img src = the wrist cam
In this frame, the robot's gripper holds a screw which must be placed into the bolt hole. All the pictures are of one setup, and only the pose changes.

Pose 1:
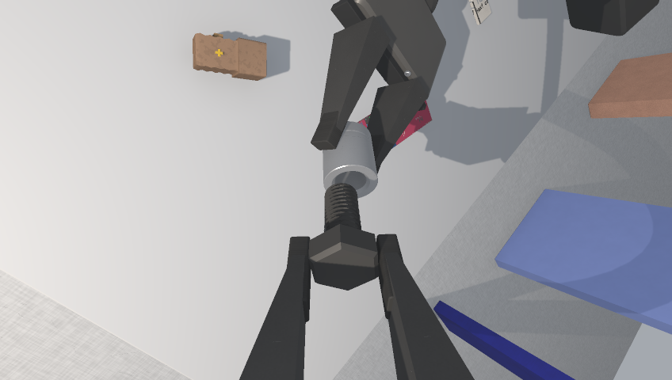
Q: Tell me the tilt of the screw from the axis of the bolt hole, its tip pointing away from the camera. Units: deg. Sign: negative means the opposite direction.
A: +13
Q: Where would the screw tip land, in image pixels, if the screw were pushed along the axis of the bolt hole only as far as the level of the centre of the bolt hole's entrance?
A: (339, 178)
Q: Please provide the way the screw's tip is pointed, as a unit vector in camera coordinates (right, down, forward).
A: [-0.02, -0.63, 0.78]

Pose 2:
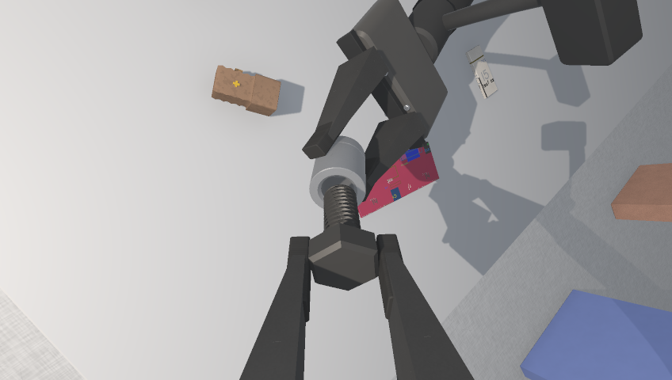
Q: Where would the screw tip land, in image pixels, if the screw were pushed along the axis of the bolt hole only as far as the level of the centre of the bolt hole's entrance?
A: (340, 191)
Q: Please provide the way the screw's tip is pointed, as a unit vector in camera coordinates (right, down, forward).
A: [-0.03, -0.60, 0.80]

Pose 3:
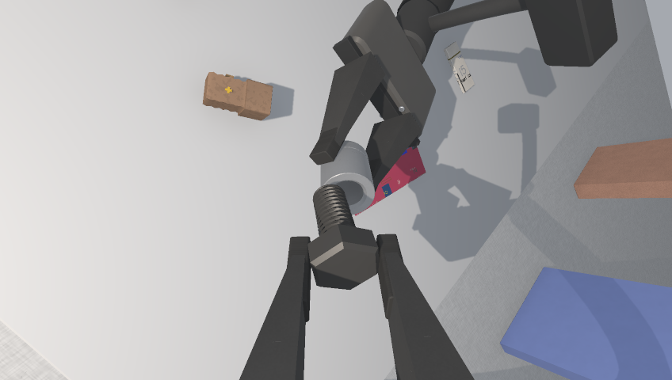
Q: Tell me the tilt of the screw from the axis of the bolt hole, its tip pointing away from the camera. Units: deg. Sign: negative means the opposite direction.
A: -1
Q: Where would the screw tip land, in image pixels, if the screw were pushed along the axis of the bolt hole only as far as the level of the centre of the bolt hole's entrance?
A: (328, 187)
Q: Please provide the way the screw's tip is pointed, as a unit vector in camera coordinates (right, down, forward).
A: [-0.17, -0.61, 0.77]

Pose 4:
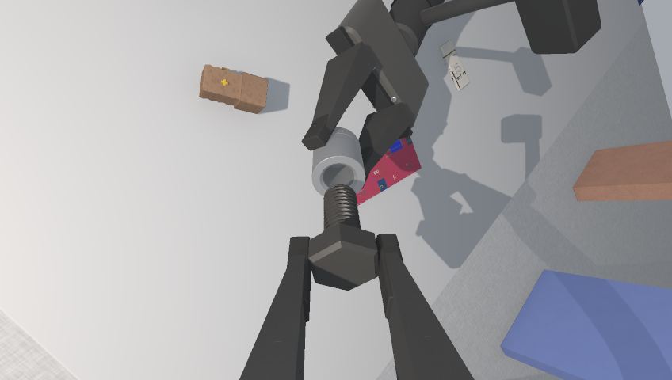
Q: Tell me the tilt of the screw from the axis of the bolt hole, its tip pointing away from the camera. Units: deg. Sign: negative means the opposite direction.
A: 0
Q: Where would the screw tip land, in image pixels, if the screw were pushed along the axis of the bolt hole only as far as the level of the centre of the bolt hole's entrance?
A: (338, 179)
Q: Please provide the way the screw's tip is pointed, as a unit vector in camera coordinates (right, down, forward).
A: [-0.03, -0.60, 0.80]

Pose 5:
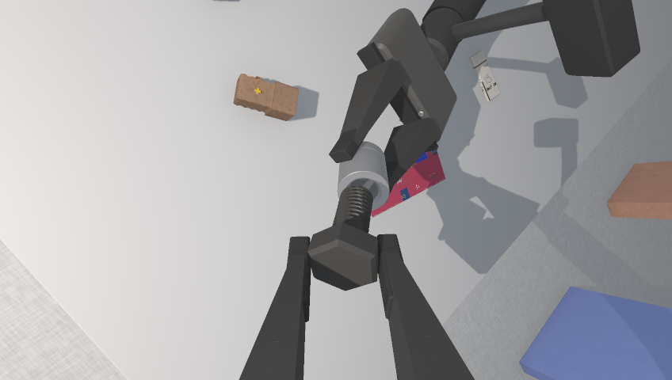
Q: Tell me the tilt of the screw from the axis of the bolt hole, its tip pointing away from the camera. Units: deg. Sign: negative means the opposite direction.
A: +1
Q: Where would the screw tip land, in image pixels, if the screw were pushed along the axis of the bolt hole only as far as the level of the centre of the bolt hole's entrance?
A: (356, 179)
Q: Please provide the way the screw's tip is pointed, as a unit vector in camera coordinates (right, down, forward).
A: [0.18, -0.59, 0.79]

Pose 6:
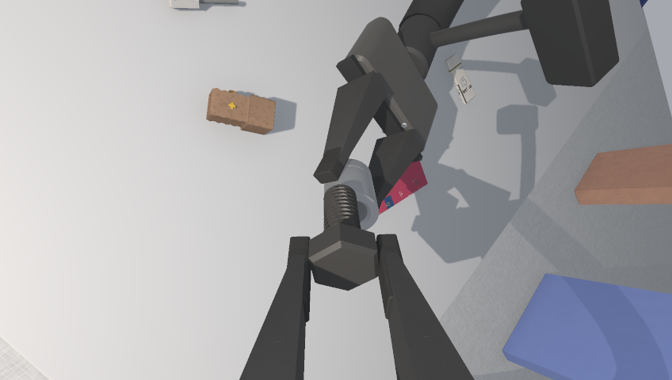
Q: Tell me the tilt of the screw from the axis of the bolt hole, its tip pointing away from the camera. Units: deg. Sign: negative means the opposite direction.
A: 0
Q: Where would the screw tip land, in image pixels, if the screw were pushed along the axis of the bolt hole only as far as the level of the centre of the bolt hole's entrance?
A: (339, 195)
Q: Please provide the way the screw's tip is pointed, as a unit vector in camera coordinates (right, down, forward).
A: [-0.03, -0.60, 0.80]

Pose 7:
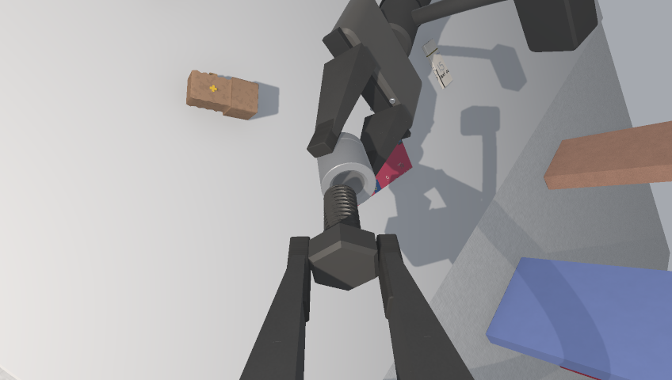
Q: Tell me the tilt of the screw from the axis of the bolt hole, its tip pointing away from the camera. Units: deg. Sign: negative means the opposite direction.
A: +1
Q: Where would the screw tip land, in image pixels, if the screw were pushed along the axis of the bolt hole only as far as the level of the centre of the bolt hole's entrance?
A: (338, 188)
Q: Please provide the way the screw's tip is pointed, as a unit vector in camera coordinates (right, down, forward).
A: [-0.03, -0.60, 0.80]
